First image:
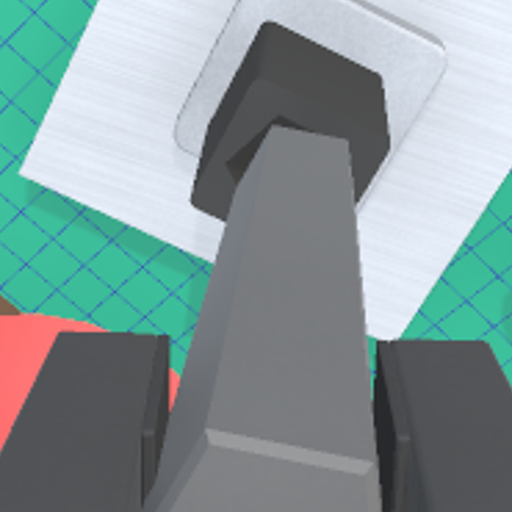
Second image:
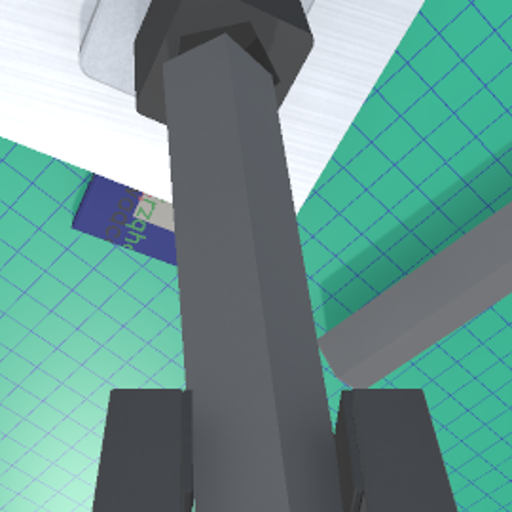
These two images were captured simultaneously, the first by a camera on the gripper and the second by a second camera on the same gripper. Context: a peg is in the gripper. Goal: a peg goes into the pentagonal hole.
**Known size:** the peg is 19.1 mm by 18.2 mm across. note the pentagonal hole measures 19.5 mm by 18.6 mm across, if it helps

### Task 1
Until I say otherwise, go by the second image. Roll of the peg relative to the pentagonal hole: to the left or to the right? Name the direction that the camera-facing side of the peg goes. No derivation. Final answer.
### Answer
left

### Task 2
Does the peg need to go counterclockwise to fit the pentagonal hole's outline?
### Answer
No

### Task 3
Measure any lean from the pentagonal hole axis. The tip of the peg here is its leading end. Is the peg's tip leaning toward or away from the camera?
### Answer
It's leaning toward the camera.

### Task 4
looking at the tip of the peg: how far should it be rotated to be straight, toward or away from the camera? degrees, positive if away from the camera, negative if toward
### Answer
+11.4°
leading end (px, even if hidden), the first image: (299, 181)
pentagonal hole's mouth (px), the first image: (288, 173)
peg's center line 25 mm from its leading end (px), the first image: (295, 228)
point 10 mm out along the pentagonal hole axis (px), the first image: (286, 202)
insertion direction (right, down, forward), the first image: [0.05, -0.40, 0.92]
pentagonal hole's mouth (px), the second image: (223, 75)
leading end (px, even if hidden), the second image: (214, 82)
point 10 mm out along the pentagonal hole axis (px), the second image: (227, 100)
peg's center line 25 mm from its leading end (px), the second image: (225, 177)
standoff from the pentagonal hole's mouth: 2.7 mm
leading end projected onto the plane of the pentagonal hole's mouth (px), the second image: (213, 76)
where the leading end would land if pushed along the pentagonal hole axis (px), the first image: (300, 173)

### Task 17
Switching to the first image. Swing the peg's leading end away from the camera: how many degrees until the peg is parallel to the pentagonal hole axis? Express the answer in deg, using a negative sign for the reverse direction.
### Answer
-11.5

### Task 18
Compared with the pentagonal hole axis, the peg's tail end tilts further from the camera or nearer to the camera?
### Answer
nearer
